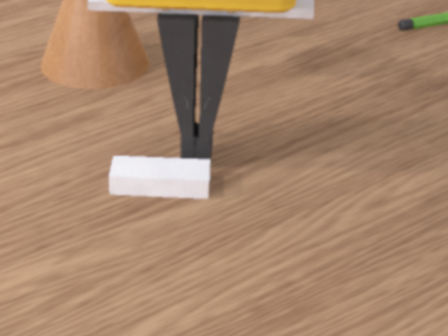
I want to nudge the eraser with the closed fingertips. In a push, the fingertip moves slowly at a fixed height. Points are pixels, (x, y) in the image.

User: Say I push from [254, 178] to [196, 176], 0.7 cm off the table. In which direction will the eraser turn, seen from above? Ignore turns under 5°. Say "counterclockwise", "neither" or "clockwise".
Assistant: neither

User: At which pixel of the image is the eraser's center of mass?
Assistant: [160, 177]

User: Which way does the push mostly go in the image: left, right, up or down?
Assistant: left
